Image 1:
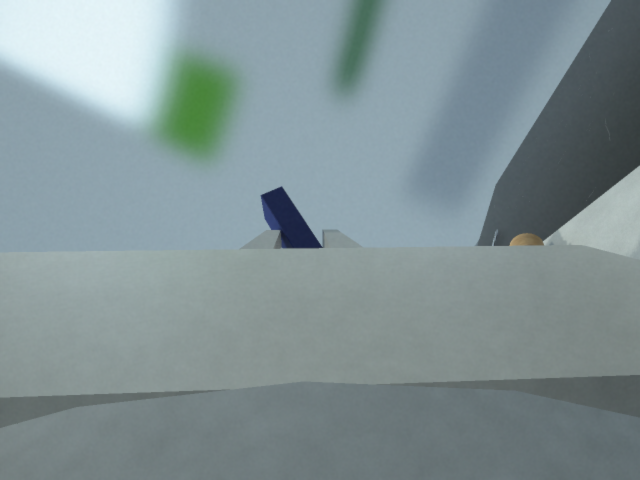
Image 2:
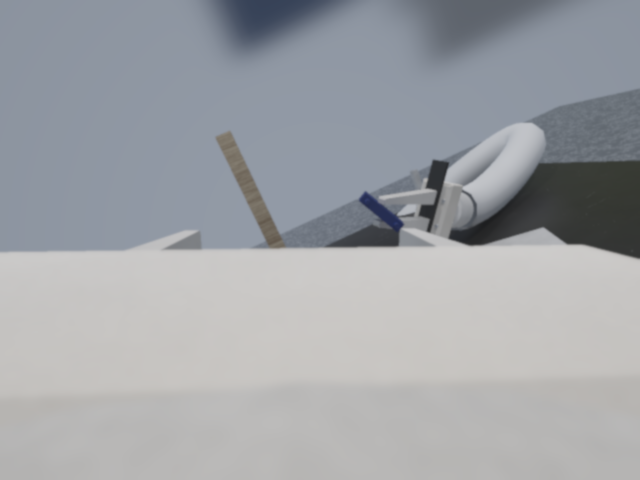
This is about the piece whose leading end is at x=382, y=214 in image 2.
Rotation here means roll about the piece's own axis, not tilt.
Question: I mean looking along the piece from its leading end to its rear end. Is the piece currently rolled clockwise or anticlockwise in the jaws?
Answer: Clockwise

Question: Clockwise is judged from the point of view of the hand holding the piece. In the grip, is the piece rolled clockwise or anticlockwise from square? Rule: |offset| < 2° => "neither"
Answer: Anticlockwise

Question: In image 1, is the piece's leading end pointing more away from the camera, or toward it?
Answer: Away
